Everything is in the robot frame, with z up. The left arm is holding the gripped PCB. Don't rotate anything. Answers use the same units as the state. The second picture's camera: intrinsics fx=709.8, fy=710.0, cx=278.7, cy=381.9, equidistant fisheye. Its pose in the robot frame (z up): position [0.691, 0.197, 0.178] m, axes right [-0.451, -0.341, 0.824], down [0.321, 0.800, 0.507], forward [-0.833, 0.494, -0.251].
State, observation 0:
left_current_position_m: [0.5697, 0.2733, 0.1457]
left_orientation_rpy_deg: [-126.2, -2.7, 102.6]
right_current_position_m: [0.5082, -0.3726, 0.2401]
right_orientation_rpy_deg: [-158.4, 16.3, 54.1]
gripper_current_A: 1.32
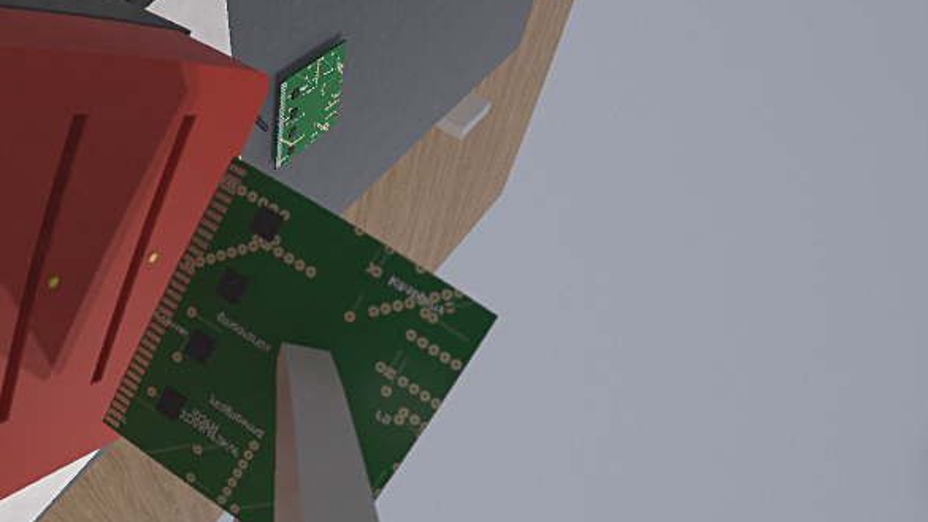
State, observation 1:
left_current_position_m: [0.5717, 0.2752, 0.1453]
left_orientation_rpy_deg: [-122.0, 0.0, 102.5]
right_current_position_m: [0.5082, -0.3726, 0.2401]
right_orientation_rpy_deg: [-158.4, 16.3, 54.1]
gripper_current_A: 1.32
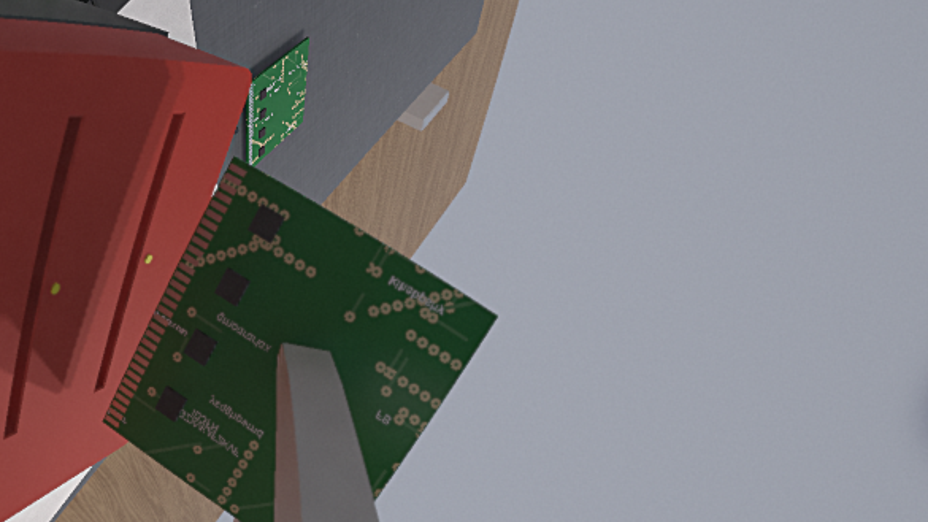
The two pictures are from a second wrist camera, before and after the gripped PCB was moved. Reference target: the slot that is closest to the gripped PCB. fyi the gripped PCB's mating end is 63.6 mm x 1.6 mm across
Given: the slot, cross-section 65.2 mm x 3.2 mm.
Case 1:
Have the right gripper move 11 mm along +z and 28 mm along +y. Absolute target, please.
[0.5082, -0.3446, 0.2511]

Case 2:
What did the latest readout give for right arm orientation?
[-158.4, 16.3, 54.1]
